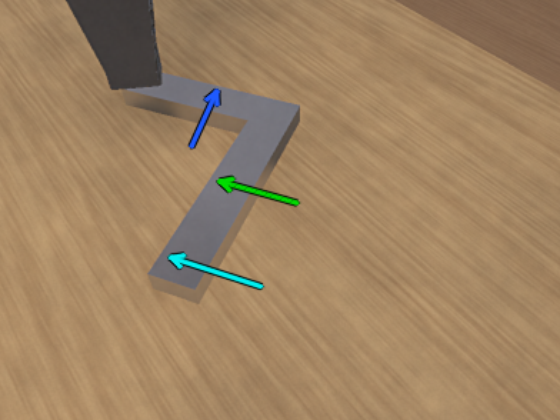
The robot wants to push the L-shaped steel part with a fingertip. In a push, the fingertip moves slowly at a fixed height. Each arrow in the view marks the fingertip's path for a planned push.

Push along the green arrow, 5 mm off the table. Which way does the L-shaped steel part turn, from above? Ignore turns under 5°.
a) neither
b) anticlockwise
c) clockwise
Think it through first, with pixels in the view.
The push goes from [296, 202] to [220, 181].
In the view, it goes mostly left.
The center of mass is at [218, 149].
The push's line passes below the center of mass.
Pushing left, below the center of mass, turns it clockwise.
Answer: c
